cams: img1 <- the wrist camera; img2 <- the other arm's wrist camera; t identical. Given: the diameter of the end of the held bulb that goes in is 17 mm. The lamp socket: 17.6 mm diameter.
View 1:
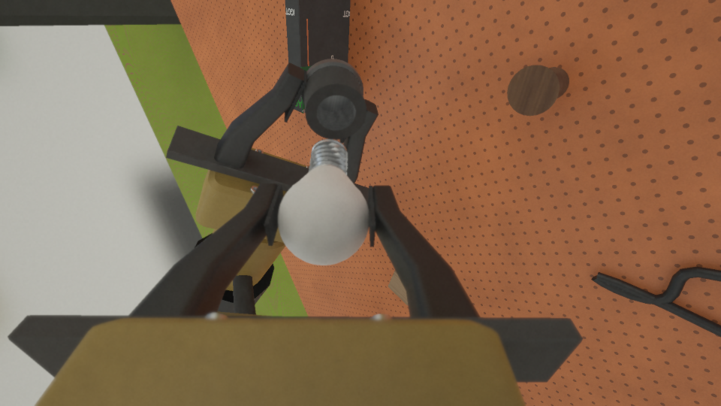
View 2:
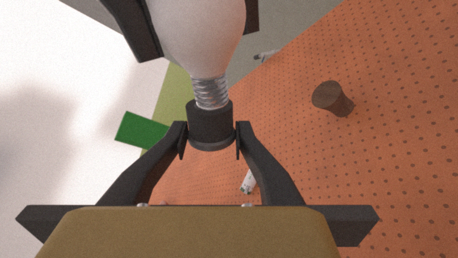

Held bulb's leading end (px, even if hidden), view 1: [329, 151]
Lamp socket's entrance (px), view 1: [336, 113]
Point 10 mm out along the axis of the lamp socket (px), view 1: [338, 125]
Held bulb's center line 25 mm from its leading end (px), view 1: [326, 193]
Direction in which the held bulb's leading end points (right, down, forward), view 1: [0.00, -0.79, 0.61]
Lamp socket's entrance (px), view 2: [209, 104]
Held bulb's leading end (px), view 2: [212, 101]
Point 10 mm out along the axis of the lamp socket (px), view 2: [207, 88]
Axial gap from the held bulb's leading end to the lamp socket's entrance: 8.2 mm
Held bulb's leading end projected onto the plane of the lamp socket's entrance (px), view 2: [213, 116]
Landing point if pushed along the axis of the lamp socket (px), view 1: [328, 141]
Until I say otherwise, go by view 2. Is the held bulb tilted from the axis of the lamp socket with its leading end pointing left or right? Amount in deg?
4° right
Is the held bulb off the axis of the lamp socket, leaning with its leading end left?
No
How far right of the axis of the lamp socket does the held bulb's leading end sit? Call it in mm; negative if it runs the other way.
2.0
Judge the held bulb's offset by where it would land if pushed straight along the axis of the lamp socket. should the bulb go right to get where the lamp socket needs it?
no
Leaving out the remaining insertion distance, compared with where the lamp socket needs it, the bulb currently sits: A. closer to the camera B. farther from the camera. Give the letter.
A
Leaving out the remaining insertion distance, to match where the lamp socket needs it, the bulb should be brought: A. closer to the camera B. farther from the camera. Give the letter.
B
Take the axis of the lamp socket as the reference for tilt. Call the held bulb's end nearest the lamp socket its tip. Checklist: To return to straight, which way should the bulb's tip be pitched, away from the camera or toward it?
The tip should be pitched 9° toward the camera.
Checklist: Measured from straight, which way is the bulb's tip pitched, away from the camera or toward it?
The tip is pitched 9° away from the camera.
